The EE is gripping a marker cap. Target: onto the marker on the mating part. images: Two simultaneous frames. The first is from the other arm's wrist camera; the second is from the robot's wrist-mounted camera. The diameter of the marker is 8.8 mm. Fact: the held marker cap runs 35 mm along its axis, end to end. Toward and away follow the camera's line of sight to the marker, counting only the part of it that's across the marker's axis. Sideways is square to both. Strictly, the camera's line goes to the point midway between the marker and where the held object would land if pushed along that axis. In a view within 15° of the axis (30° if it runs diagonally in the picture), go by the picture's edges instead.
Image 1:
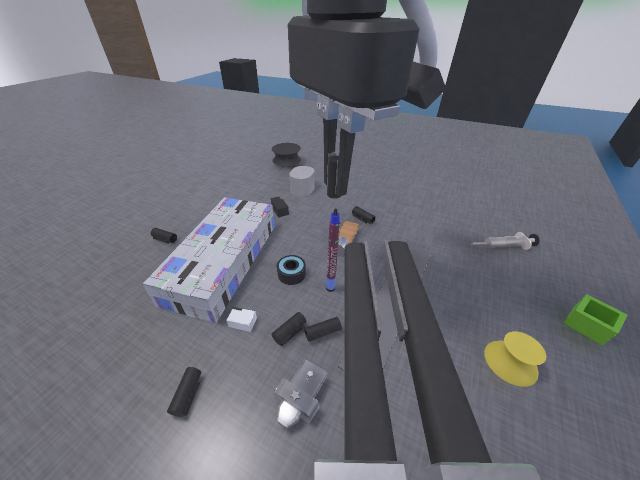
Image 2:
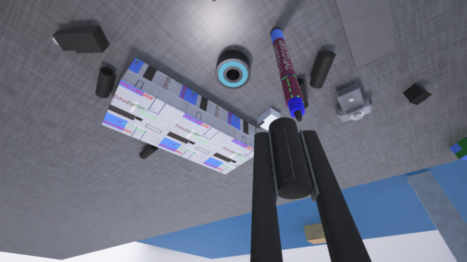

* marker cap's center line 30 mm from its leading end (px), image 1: (336, 164)
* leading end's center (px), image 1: (334, 194)
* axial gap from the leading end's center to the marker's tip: 8.3 mm
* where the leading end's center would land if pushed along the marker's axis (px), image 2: (280, 114)
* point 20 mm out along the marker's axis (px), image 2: (307, 150)
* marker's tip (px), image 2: (299, 119)
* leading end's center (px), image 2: (282, 126)
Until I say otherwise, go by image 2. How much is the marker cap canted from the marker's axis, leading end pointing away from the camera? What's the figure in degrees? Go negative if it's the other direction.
0.0
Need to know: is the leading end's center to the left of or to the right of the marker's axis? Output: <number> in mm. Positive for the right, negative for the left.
-9.1
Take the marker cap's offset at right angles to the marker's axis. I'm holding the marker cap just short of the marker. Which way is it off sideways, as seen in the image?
Left.
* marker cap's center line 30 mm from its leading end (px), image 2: (292, 181)
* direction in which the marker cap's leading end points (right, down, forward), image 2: [0.02, -0.75, 0.66]
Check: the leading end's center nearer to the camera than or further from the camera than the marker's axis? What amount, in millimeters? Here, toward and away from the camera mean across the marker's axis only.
nearer, 7.2 mm
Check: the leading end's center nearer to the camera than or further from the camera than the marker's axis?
nearer
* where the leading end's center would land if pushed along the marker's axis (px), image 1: (333, 202)
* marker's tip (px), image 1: (335, 209)
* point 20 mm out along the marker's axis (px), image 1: (337, 190)
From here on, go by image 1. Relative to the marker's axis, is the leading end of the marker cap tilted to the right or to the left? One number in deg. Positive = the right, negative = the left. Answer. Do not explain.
0.0
